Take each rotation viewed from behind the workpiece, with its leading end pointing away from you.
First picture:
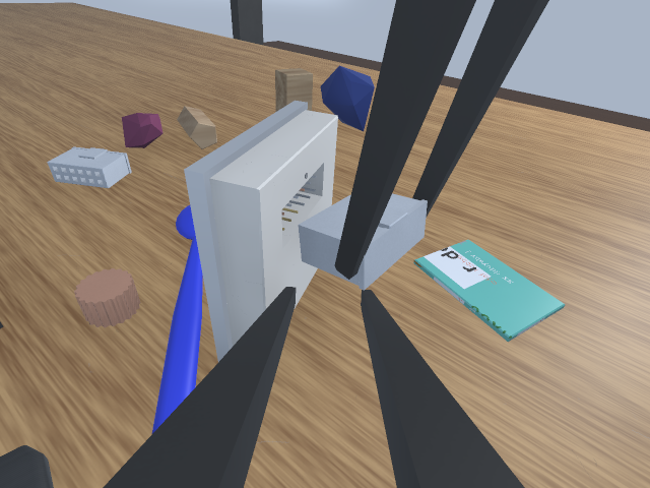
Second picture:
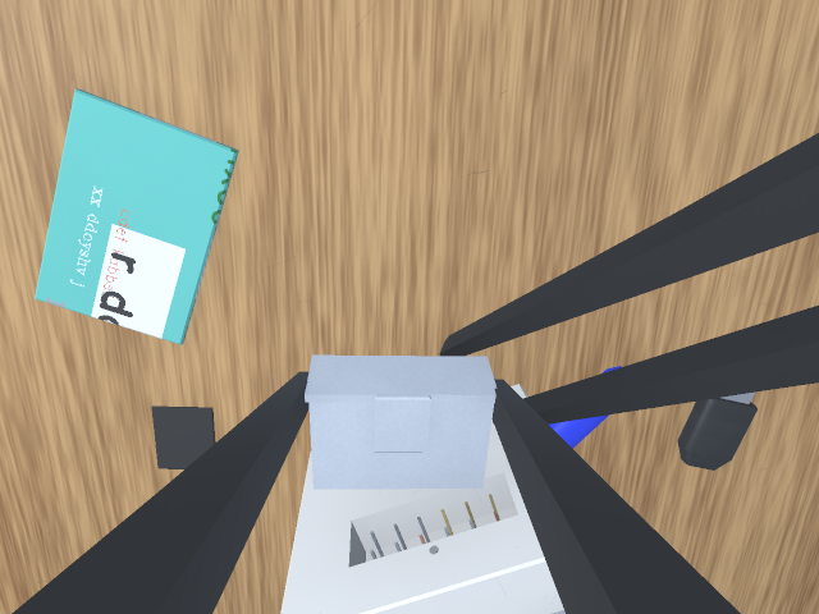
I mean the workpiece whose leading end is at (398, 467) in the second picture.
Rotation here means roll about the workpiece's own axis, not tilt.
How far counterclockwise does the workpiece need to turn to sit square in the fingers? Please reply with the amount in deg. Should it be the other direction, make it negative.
-3
